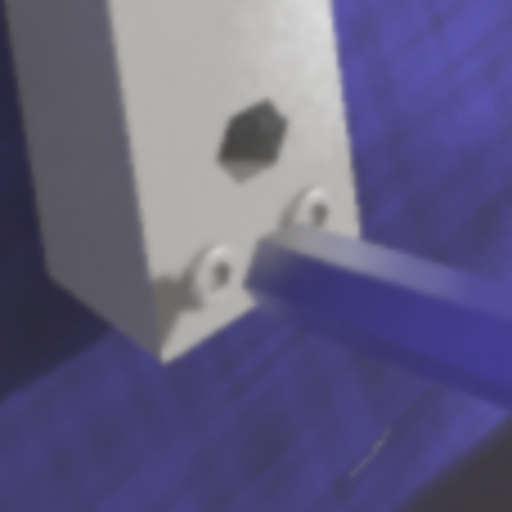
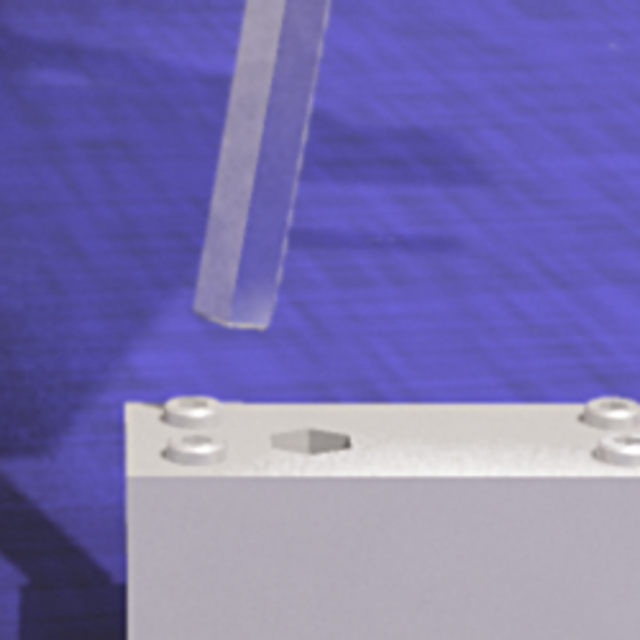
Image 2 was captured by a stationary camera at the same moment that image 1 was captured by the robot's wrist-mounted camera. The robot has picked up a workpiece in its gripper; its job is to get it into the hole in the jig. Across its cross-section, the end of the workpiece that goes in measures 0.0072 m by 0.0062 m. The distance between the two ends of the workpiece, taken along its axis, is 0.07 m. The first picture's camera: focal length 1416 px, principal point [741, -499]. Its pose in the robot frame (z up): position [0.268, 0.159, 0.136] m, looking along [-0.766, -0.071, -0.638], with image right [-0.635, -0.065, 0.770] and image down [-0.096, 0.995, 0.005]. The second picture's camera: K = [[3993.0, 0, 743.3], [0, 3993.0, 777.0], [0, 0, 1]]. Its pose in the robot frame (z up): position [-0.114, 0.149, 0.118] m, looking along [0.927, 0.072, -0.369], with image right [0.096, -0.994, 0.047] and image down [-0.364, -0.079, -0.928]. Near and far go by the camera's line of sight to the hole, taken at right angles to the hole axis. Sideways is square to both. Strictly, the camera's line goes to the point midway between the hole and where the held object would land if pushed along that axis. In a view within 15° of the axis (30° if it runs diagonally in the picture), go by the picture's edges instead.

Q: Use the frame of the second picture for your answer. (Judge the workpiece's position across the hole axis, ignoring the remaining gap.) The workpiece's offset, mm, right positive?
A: -6.3 mm

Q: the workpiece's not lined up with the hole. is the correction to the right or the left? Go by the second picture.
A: to the right

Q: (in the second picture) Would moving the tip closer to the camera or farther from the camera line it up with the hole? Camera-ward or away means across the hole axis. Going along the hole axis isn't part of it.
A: Closer

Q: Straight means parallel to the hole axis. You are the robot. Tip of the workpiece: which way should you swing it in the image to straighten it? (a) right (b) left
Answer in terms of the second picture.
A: a

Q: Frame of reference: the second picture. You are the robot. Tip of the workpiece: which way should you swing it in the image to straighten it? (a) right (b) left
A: a

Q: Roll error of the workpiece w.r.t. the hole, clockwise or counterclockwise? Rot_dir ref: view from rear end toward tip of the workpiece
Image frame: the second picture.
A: Clockwise

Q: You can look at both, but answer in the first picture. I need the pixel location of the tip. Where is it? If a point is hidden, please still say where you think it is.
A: [278, 266]

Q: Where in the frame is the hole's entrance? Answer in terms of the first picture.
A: [253, 140]

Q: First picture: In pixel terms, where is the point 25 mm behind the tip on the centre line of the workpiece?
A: [464, 330]

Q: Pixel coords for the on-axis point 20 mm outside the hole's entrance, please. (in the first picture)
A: [389, 213]

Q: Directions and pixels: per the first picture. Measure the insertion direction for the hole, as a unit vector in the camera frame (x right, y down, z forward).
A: [-0.77, 0.00, 0.64]

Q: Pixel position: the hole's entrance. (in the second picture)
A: [310, 441]

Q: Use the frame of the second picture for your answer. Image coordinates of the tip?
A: [232, 316]

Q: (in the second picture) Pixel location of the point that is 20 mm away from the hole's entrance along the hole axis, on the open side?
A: [312, 200]

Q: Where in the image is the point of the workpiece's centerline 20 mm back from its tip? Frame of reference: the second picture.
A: [275, 76]

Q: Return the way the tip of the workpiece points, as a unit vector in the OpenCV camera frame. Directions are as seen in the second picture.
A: [-0.21, 0.91, 0.35]

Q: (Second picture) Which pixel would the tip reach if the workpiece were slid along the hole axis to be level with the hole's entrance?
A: [232, 426]

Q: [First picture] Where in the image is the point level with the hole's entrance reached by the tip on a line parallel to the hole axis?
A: [219, 230]

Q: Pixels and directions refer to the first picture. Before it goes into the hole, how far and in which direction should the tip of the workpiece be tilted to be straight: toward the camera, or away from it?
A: 7° toward the camera
